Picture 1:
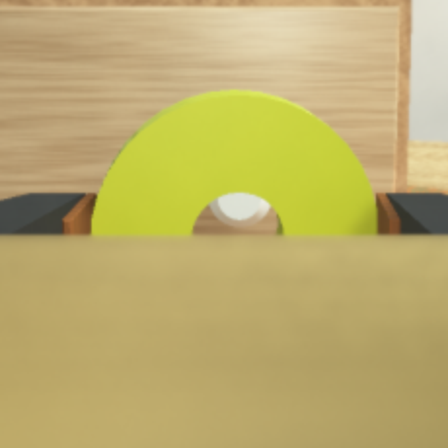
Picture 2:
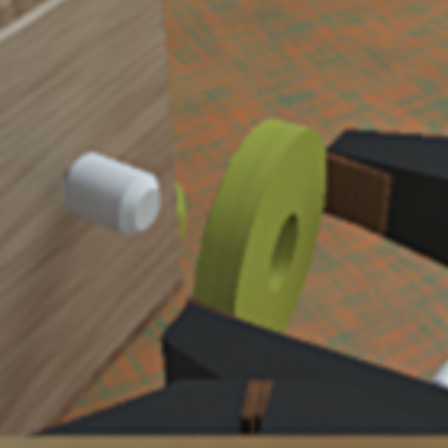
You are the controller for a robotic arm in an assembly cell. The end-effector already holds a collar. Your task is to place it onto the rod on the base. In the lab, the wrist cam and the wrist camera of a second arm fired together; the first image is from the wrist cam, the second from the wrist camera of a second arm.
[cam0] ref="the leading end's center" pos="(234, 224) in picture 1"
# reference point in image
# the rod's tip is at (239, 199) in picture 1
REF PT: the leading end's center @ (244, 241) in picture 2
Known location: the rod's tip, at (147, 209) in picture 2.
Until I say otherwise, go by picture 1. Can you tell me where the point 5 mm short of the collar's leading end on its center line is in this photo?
(236, 233)
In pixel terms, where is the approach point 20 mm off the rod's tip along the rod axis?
(233, 232)
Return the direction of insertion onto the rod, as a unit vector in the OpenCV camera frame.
[0.00, -0.15, 0.99]
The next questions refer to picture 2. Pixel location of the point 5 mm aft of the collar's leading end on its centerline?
(271, 248)
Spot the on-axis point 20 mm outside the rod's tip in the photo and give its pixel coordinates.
(244, 247)
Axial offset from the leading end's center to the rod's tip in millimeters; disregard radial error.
20.1 mm
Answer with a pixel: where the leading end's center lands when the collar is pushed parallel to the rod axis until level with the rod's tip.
(147, 203)
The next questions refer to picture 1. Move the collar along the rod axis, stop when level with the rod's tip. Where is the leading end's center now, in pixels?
(239, 192)
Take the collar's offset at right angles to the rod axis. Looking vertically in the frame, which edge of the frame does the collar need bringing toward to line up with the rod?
The bottom edge
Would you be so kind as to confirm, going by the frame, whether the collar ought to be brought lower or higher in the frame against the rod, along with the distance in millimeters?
Lower, 1.3 mm
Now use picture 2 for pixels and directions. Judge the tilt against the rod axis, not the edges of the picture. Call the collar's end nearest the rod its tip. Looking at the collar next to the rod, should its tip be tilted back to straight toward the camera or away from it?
Its tip should be tilted back away from the camera.
